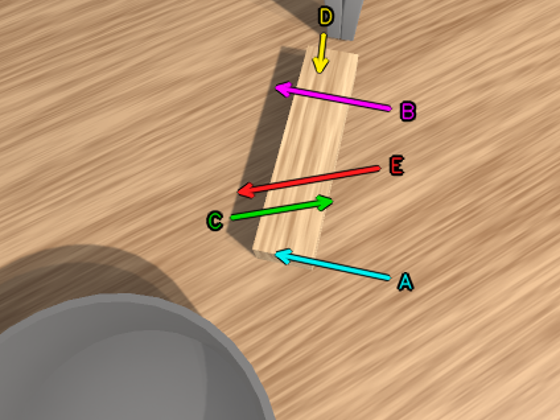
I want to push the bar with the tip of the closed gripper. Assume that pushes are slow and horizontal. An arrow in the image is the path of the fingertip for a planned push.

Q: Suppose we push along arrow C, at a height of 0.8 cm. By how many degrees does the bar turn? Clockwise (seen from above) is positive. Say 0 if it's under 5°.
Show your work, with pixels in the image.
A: The push goes from (232, 217) to (329, 201).
In the image, it goes mostly right.
The center of mass is at (310, 152).
The push's line passes below the center of mass.
Pushing right, below the center of mass, turns it counterclockwise.
Answer: -34
